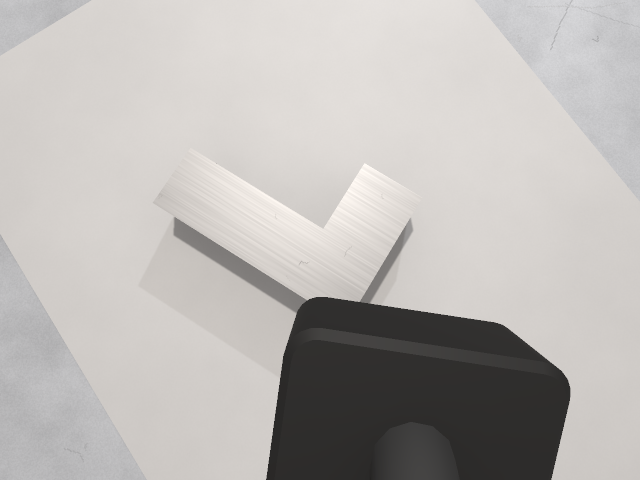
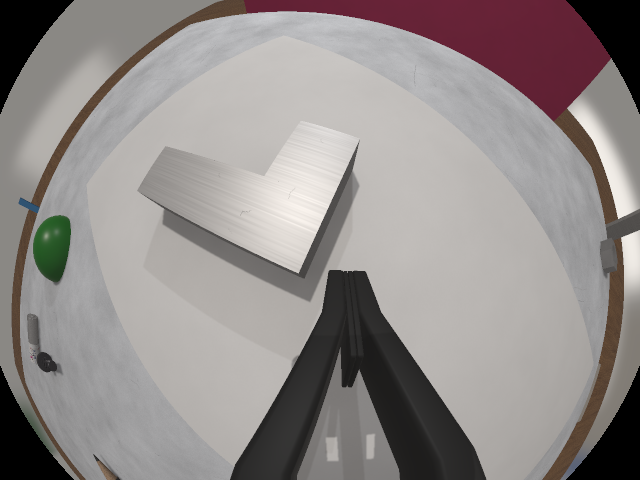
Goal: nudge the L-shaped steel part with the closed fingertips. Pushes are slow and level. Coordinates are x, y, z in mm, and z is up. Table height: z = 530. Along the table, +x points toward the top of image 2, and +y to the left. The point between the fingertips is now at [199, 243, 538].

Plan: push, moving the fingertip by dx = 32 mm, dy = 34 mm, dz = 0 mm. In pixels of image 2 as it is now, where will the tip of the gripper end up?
[268, 217]

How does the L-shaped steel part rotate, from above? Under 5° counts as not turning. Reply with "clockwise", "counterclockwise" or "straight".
straight

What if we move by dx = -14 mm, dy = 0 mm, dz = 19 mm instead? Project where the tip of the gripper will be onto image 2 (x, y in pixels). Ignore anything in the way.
[351, 331]
